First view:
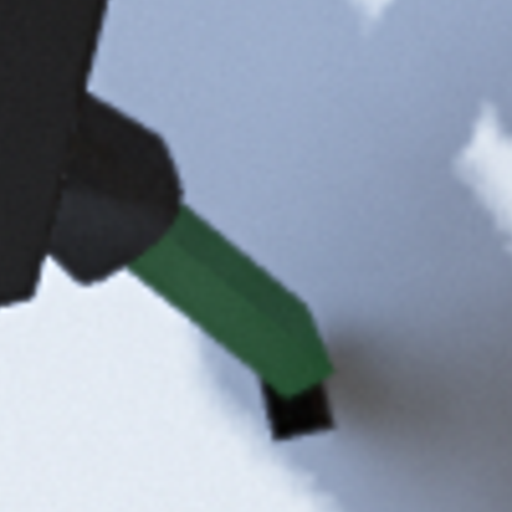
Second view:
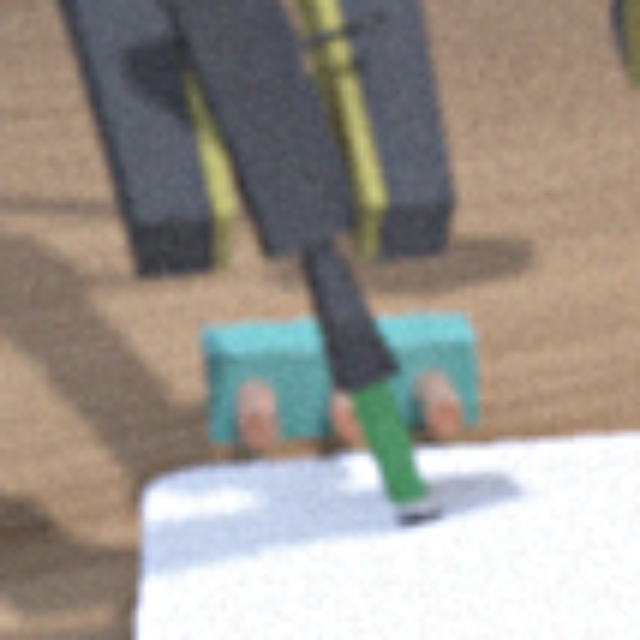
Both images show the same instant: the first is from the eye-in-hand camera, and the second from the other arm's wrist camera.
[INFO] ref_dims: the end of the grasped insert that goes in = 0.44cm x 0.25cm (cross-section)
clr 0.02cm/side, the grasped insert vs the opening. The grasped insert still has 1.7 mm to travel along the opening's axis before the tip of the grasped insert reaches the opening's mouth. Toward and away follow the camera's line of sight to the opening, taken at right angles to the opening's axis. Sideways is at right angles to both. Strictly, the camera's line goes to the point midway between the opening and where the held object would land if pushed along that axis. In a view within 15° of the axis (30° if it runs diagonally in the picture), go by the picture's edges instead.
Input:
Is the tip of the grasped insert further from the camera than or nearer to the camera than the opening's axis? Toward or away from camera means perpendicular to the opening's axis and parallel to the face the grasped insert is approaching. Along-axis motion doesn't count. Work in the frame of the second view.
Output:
Further
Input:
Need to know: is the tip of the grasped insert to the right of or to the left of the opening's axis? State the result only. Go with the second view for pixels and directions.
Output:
Left
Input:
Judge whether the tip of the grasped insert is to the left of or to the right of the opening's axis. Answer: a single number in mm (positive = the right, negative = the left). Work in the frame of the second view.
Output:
-1
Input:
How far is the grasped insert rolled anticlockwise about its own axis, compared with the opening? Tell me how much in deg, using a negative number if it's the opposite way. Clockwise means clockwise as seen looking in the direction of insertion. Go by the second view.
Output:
14
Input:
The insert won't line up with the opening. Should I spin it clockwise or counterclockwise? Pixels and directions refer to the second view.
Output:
Spin it 14° clockwise.
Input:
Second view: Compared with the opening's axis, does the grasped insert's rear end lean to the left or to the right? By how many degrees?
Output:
16° left
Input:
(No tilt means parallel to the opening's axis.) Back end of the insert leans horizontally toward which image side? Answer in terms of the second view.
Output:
Left
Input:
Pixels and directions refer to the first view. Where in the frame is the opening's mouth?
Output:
[293, 391]
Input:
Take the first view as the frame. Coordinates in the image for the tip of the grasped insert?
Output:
[300, 357]
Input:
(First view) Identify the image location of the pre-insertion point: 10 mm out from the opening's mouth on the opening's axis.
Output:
[162, 340]
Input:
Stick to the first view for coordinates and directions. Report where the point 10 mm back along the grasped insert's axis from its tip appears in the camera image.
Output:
[163, 246]
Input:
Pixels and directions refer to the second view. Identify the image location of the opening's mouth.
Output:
[420, 519]
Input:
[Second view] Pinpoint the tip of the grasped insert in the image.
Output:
[412, 498]
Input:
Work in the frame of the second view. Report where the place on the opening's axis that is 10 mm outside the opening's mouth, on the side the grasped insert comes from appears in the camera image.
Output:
[414, 425]
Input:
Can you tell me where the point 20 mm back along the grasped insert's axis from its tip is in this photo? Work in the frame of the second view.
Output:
[342, 316]
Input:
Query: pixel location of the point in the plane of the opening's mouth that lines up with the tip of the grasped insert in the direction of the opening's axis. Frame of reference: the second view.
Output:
[413, 514]
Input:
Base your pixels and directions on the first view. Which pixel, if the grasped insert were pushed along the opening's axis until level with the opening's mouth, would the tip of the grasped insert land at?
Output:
[321, 365]
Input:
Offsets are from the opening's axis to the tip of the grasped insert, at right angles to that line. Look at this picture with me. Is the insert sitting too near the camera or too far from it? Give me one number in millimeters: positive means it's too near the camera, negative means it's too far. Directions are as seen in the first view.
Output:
+1 mm
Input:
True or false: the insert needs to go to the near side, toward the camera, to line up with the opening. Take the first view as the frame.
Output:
False
